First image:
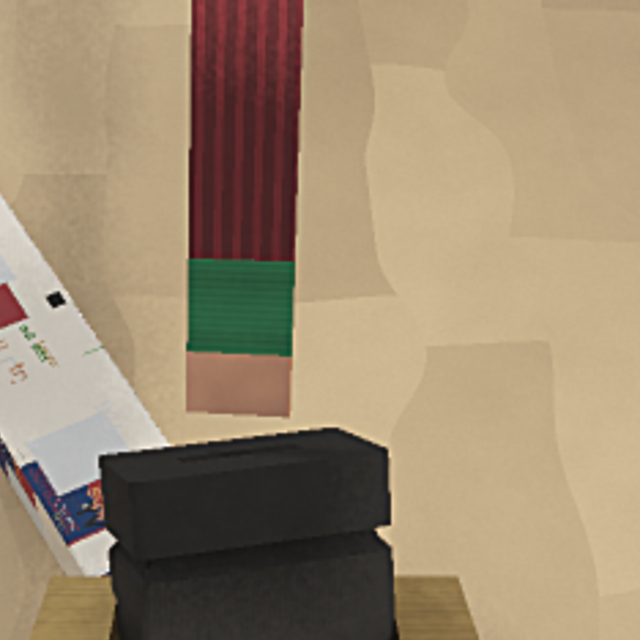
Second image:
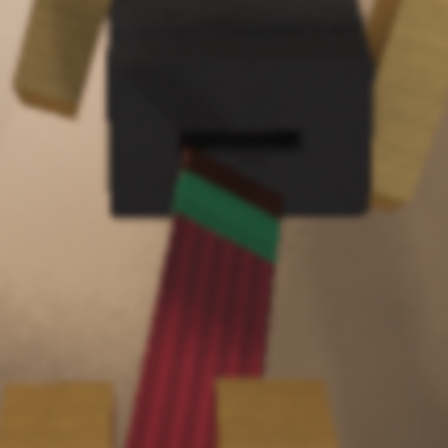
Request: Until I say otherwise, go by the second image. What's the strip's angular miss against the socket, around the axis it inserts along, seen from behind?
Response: 29 degrees clockwise

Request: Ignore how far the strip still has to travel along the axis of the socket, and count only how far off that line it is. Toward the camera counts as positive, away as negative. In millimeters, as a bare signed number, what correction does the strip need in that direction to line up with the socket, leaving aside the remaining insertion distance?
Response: 1

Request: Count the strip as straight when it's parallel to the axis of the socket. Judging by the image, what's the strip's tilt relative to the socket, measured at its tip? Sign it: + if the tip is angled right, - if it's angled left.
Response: 5°
